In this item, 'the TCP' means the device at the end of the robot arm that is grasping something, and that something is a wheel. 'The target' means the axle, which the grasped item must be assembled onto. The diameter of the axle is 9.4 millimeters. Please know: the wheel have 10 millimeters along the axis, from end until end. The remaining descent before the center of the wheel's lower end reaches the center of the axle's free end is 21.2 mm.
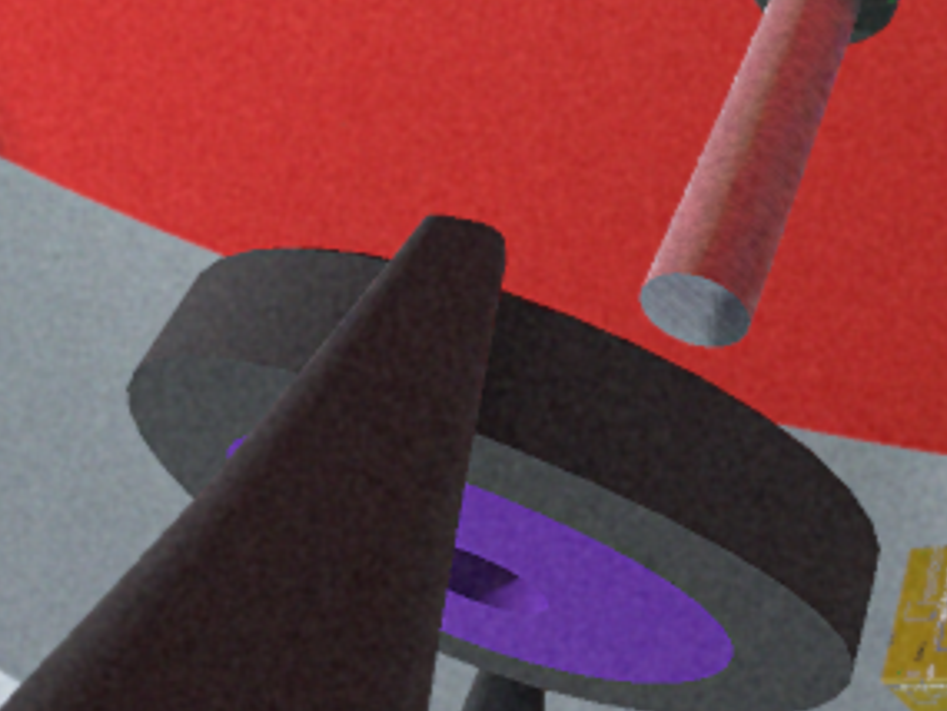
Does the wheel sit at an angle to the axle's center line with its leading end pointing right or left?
Left
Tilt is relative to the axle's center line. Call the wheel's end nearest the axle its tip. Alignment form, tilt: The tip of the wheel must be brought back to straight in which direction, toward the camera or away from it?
The tip must be brought back 6° away from the camera.
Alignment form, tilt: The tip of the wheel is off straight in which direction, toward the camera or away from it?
The tip is off straight by 6° toward the camera.
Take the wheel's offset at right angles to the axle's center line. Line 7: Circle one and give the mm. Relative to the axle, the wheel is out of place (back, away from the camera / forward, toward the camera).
Forward, toward the camera, 0.8 mm
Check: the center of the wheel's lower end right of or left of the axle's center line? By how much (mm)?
Left, 7.5 mm
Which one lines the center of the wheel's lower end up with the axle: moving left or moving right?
Right
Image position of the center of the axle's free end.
(694, 311)
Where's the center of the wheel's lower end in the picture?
(518, 465)
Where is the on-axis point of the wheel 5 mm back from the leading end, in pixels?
(494, 521)
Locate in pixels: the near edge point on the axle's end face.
(709, 280)
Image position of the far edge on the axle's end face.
(680, 340)
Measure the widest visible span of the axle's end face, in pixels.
114 px
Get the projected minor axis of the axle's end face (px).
66 px
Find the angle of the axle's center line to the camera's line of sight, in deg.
52 degrees
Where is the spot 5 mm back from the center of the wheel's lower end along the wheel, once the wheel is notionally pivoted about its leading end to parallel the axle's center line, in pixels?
(492, 517)
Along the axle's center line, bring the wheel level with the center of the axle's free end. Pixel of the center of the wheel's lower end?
(613, 270)
